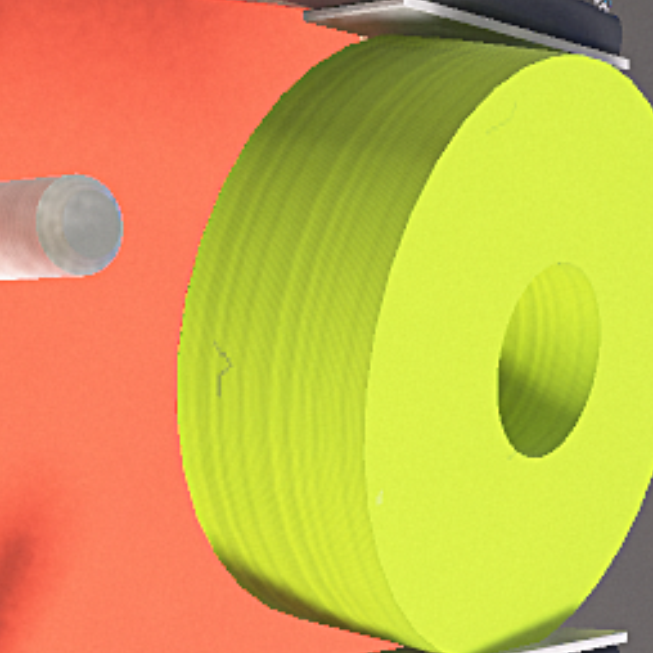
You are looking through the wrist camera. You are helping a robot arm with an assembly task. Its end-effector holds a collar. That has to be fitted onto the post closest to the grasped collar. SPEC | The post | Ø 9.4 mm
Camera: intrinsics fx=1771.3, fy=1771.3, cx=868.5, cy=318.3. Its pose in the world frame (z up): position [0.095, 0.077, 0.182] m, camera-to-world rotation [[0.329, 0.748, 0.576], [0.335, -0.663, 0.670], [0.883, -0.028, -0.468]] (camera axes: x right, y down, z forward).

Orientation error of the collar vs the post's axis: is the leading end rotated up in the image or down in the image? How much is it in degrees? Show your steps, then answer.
Leading end at [382, 328]
10 mm back along its center line: [486, 348]
If it were straight, that would be at [476, 325]
The difference has a component of 23.8 px down in the image
At about 12.44 px/mm, that's 23.8 / 12.44 = 1.9 mm
Its back end leans asin(1.9 / 10) = 11° that way, so its leading end points up in the image
So: Up, 11 deg
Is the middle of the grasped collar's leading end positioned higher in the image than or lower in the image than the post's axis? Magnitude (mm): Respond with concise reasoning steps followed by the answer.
Leading end at [382, 328], post at [92, 223]
Gap along the axis ≈ 35.4 mm
Pushed straight on, it lands at [91, 338]
Its miss has a component of 114.2 px down in the image
Scale that way ≈ 10.88 px/mm
Offset = 114.2 / 10.88 = 10.5 mm
So: Lower, 10.5 mm
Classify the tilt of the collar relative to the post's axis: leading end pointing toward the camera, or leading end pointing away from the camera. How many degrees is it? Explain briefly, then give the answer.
Leading end at [382, 328]
10 mm back along its center line: [486, 348]
If it were straight, that would be at [476, 325]
The difference has a component of 11.1 px away from the camera
At about 8.25 px/mm, that's 11.1 / 8.25 = 1.3 mm
Its back end leans asin(1.3 / 10) = 7° that way, so its leading end points toward the camera
So: Toward, 7 deg
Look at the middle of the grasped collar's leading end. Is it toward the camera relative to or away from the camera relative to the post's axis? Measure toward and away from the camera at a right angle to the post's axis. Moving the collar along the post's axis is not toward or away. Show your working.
Leading end at [382, 328], post at [92, 223]
Gap along the axis ≈ 35.4 mm
Pushed straight on, it lands at [91, 338]
Its miss has a component of 8.9 px toward the camera
Scale that way ≈ 9.28 px/mm
Offset = 8.9 / 9.28 = 1.0 mm
So: Toward
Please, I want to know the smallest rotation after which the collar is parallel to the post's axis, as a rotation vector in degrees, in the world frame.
[-1, -14, 0]
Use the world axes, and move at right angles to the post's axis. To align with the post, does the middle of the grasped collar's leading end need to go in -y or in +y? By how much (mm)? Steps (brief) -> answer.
Move down in the image ≈ -10.5 mm, along [0.79, -0.61, 0.00]
Move away from the camera ≈ 1.0 mm, along [0.61, 0.79, 0.00]
y: -10.5 × -0.61 + 1.0 × 0.79 = 7.2 mm
So: +y, 7.2 mm
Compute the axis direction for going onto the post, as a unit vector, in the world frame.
[0.00, 0.00, -1.00]
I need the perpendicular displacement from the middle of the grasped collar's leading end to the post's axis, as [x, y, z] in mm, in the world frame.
[-7.7, 7.2, 0.0]
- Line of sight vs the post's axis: 39 deg
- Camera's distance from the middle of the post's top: 17.8 cm
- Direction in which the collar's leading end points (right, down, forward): [-0.93, -0.16, 0.33]
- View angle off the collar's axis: 56 deg
